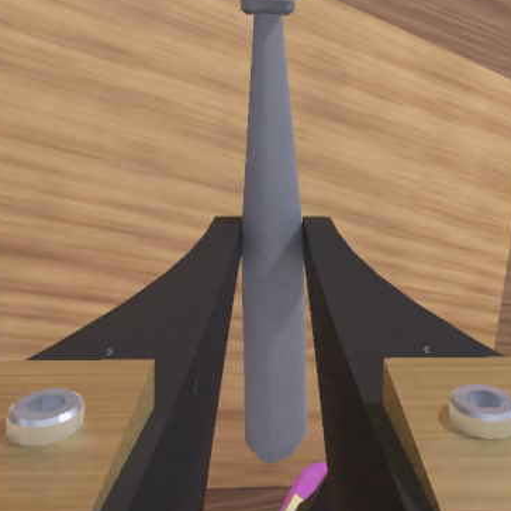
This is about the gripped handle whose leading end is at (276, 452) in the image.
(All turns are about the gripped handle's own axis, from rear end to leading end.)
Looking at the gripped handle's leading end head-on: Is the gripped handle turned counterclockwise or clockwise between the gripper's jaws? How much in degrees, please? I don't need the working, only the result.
30° clockwise
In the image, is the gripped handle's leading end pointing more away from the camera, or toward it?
Away
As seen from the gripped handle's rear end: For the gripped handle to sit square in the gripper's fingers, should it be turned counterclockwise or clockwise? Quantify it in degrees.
30° clockwise
